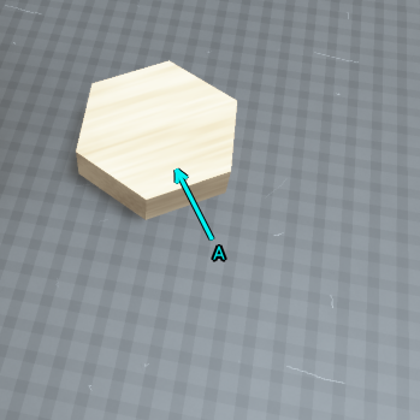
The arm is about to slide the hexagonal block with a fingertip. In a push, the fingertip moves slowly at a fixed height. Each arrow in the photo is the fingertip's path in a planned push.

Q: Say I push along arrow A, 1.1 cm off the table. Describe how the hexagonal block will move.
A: It slides along with almost no turn.

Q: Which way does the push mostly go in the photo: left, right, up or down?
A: up
